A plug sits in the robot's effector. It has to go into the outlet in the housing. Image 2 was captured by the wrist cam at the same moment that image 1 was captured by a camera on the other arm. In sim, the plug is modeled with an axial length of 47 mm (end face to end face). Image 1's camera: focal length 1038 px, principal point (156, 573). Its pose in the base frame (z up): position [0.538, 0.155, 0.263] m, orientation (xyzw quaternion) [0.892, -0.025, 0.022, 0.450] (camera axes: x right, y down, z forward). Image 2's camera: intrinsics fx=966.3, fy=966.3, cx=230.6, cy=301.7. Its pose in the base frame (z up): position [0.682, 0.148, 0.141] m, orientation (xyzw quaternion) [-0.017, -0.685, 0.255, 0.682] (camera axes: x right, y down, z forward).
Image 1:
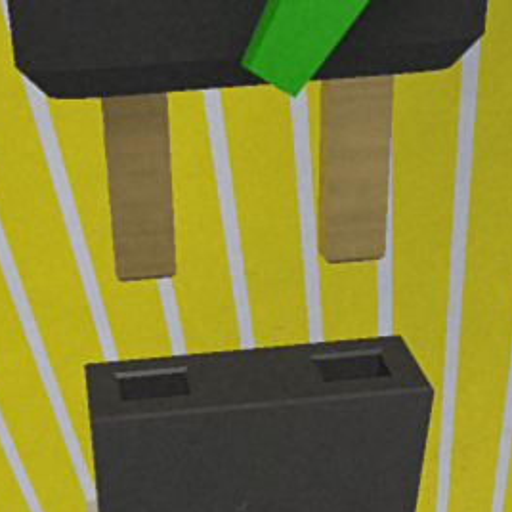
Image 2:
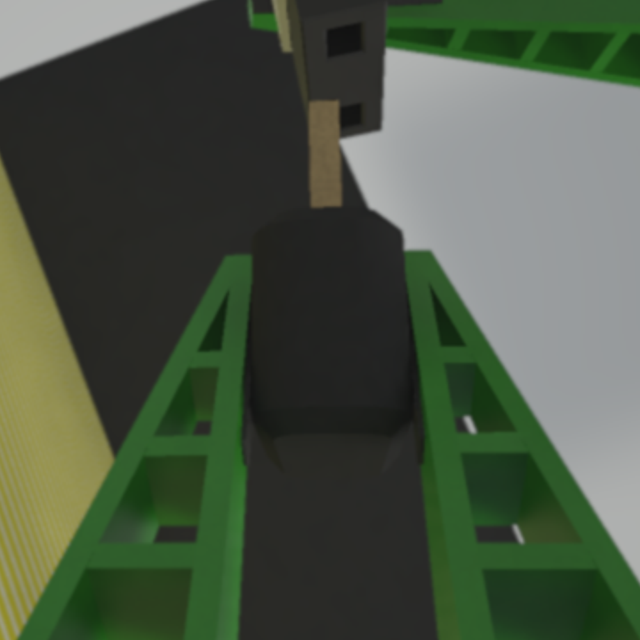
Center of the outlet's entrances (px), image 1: (254, 374)
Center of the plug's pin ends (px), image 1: (248, 267)
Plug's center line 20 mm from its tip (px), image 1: (245, 58)
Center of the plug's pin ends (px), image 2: (324, 146)
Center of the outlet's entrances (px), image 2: (346, 82)
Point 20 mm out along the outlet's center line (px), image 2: (373, 199)
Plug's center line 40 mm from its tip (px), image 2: (331, 408)
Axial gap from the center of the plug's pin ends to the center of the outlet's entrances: 9.9 mm
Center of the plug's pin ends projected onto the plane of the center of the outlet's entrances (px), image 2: (312, 89)
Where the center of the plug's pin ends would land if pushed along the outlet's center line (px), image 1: (246, 350)

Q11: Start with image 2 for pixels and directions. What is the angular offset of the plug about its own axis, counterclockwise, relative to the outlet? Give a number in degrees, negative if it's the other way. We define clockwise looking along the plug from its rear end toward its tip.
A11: -1.4
